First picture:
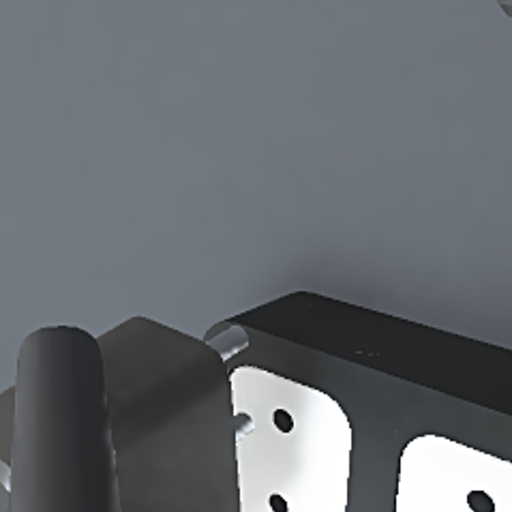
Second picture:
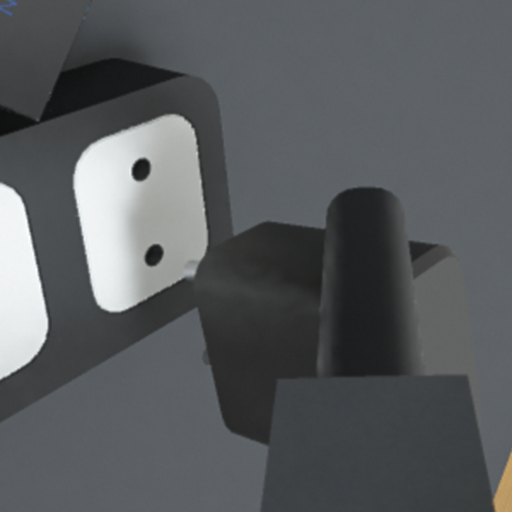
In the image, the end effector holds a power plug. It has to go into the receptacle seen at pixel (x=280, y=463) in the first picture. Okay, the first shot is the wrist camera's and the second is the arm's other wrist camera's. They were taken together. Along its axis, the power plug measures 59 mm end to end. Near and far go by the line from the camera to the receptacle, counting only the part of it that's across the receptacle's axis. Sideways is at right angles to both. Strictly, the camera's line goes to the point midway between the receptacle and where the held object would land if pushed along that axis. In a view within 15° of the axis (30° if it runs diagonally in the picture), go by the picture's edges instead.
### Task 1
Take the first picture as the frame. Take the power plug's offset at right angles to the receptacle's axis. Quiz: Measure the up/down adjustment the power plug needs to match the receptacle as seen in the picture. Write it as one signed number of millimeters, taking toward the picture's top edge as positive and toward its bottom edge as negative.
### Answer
-17 mm

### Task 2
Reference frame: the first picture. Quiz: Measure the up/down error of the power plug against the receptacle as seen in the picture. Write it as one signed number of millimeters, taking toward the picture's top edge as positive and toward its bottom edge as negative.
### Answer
+17 mm

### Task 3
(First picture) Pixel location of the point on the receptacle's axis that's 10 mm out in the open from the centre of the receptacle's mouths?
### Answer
(248, 482)

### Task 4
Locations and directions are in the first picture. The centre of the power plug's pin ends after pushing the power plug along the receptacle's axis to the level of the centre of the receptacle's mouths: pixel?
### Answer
(276, 364)

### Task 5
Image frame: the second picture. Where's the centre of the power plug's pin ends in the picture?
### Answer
(199, 312)

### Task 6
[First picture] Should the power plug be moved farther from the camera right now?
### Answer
Yes

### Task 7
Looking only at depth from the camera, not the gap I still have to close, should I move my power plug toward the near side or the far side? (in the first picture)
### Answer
Toward the far side.

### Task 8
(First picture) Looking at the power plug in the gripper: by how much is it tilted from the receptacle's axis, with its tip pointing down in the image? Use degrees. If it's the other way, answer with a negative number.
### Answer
-6.6

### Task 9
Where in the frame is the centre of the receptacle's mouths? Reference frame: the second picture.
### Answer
(147, 213)

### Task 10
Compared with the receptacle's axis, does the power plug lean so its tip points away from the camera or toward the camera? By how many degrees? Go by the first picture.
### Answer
Toward, 7.0 degrees

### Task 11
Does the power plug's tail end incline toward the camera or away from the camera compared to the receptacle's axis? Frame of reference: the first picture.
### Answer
Away

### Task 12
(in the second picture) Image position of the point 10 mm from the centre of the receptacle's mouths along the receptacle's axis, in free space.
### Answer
(180, 226)

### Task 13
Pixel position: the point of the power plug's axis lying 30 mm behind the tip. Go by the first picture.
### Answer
(127, 458)

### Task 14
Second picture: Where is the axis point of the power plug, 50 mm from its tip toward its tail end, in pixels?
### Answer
(395, 361)

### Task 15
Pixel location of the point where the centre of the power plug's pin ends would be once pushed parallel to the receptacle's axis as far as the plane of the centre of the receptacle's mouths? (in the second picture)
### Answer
(169, 298)

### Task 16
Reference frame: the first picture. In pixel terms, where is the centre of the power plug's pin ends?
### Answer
(244, 379)

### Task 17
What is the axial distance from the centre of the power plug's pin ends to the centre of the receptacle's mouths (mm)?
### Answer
9 mm

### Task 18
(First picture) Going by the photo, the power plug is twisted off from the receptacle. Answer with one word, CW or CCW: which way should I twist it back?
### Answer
CCW

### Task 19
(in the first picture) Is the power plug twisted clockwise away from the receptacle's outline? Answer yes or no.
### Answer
Yes

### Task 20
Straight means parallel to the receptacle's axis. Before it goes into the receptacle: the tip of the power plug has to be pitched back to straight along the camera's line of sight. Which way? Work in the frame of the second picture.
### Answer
Toward the lens

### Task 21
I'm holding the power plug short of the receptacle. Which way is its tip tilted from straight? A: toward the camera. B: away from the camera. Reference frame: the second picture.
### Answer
B
